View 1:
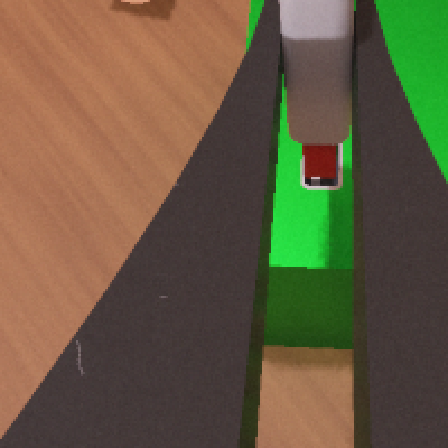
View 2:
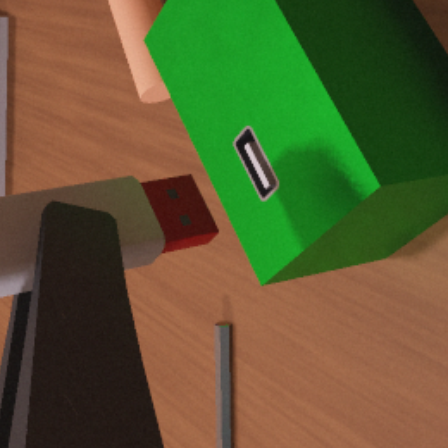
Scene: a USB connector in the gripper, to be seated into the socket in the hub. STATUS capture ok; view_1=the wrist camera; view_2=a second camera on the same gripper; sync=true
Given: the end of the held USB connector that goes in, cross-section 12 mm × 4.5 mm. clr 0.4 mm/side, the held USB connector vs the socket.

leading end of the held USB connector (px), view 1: [321, 139]
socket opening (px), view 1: [322, 148]
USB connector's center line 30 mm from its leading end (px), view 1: [318, 20]
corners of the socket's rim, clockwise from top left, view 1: [307, 112], [340, 113], [338, 186], [304, 185]
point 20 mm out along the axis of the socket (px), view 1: [323, 80]
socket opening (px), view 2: [255, 163]
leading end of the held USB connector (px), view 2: [200, 208]
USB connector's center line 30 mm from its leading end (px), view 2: [47, 237]
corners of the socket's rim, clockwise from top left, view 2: [248, 127], [278, 184], [262, 199], [234, 143]
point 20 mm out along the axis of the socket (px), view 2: [166, 175]
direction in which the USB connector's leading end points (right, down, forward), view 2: [0.89, -0.18, 0.42]
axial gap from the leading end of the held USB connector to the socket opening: 1.63 cm
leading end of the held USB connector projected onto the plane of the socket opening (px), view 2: [272, 197]
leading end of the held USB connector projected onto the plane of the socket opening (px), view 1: [320, 192]

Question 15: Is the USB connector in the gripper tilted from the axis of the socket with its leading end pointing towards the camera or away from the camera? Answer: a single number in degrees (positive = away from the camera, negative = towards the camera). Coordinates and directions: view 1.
1

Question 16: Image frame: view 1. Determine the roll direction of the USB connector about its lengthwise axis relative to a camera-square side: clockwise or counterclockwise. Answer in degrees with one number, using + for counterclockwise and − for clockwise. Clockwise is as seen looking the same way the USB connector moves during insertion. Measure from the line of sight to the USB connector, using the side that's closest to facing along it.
-2

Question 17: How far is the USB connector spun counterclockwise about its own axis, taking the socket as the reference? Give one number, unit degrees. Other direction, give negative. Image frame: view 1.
0

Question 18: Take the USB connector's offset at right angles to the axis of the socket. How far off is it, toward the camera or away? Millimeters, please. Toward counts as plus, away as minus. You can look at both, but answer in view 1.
+7.4 mm
